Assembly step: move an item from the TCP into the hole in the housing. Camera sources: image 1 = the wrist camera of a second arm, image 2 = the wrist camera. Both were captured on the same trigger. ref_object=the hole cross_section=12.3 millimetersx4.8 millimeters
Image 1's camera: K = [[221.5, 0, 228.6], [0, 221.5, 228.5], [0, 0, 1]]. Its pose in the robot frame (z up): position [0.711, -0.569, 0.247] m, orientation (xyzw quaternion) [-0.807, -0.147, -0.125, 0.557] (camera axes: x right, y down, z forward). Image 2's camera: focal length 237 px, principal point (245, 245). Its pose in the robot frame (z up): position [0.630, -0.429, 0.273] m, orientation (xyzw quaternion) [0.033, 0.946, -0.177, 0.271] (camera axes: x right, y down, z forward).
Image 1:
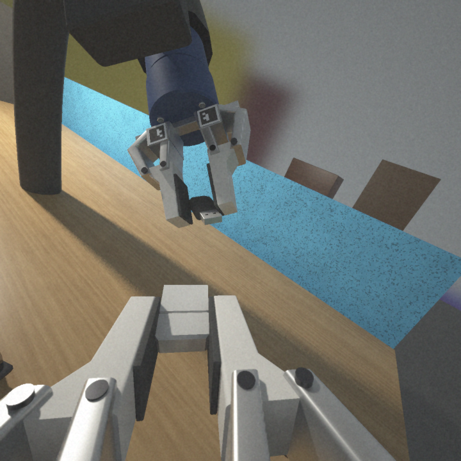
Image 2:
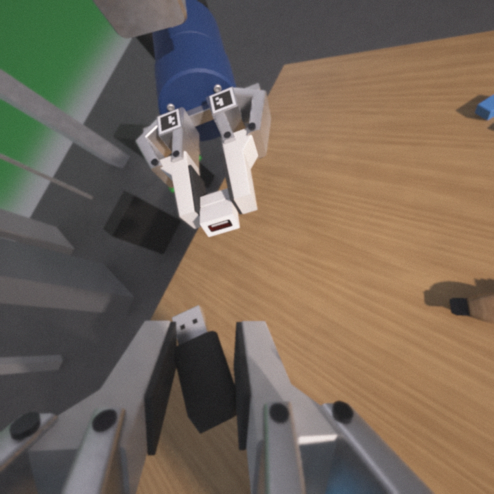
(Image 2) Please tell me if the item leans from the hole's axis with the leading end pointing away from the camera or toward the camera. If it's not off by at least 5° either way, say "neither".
neither
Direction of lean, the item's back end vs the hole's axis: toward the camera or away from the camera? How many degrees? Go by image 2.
3° away
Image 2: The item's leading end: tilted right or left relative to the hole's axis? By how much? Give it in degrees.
17° left
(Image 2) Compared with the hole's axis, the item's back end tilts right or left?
right
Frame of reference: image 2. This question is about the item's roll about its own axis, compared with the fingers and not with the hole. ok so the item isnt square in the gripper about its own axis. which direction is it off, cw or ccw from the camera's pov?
ccw
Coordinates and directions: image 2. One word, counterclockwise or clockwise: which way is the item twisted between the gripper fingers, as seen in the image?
counterclockwise
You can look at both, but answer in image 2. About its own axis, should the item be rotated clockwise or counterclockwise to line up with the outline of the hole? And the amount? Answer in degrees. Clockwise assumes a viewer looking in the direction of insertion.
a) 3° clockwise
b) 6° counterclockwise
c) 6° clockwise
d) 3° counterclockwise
b
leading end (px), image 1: (213, 220)
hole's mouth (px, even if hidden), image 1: (186, 293)
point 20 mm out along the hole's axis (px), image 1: (188, 262)
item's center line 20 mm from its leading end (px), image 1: (205, 209)
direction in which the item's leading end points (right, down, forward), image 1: [0.35, 0.43, -0.83]
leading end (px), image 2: (187, 312)
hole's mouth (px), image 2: (220, 225)
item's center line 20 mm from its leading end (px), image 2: (201, 361)
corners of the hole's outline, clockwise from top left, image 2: (208, 226), (229, 219), (232, 225), (211, 231)
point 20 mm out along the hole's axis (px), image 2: (221, 254)
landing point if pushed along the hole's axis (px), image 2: (191, 224)
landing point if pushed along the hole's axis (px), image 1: (217, 283)
